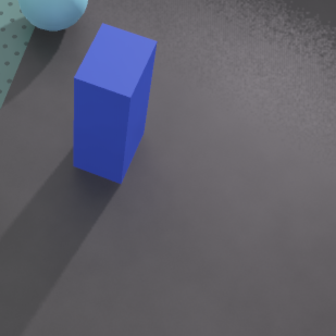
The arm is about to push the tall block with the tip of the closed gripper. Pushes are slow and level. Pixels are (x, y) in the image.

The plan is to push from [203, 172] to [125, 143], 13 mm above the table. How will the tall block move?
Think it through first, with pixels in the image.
In the image, it goes mostly left.
The center of mass is at [112, 108]. Projected to the push's height, it's at [109, 138].
The push's line passes through the center of mass.
Pushing left, through the center of mass, slides it with almost no turn.
Answer: It slides along with almost no turn.
